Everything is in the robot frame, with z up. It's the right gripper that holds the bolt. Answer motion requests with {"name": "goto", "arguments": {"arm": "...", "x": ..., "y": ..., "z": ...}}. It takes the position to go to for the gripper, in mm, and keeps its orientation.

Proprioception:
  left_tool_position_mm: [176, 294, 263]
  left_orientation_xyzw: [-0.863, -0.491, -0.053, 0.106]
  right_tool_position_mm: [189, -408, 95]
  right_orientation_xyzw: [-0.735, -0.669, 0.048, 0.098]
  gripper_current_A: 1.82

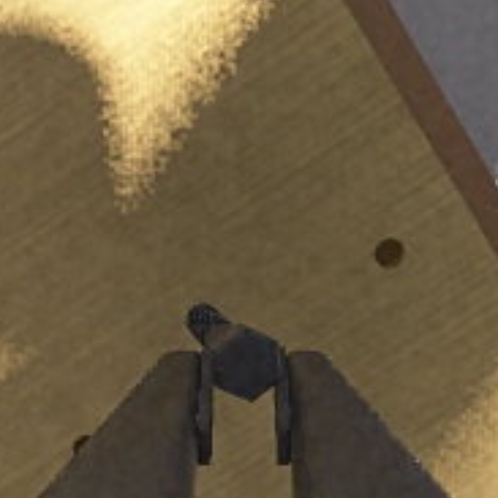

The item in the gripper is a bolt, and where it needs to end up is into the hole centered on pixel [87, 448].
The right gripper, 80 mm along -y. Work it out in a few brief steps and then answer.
Now at [189, -408, 95]
Move by [0, -80, 0]
x: 189 + 0 = 189
y: -408 - 80 = -488
z: 95 + 0 = 95
=> {"name": "goto", "arguments": {"arm": "right", "x": 189, "y": -488, "z": 95}}
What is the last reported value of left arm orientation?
[-0.863, -0.491, -0.053, 0.106]
